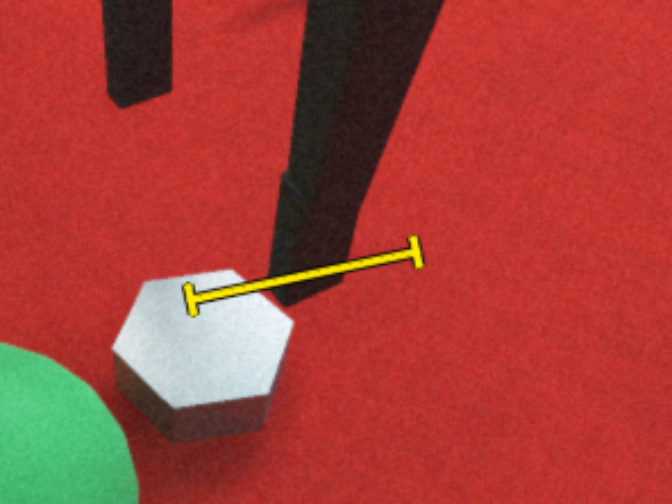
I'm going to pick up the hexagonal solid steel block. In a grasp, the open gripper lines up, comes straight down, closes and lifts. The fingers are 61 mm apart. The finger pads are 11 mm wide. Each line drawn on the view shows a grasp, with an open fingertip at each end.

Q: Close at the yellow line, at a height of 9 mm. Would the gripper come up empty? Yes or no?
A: Yes
